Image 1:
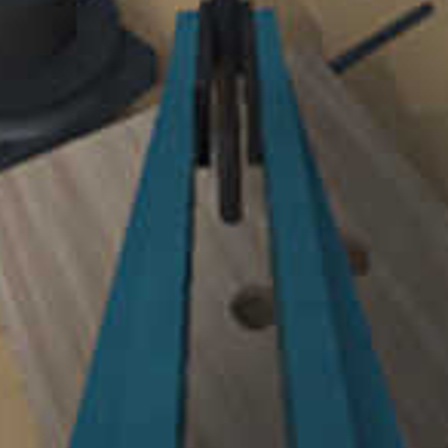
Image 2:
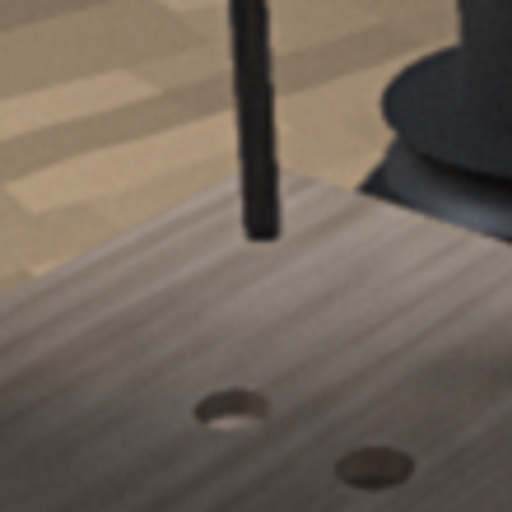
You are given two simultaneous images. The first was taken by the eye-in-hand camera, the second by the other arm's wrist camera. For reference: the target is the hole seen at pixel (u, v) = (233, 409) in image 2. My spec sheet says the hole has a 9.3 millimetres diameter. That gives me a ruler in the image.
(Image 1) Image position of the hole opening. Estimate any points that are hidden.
(254, 306)
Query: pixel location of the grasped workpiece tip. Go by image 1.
(230, 214)
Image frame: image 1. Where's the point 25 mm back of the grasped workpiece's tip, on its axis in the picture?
(228, 127)
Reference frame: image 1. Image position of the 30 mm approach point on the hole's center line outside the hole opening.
(255, 213)
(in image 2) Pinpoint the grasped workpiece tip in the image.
(263, 234)
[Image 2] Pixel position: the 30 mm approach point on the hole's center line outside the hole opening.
(216, 180)
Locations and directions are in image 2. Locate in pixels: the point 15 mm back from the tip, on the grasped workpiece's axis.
(255, 116)
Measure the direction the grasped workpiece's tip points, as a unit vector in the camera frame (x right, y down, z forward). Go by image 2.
[0.03, 0.85, 0.52]
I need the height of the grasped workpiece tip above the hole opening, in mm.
19.8
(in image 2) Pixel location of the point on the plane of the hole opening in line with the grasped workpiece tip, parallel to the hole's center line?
(272, 380)
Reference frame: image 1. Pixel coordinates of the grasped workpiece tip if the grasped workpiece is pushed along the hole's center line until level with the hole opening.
(231, 274)
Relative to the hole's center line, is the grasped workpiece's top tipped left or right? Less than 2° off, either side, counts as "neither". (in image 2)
neither
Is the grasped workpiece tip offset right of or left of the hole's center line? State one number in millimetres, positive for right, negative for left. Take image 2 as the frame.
4.9
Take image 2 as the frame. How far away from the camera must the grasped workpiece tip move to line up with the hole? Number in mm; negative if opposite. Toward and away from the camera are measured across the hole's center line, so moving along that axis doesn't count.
-6.1
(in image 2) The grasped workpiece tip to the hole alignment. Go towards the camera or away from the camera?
Towards
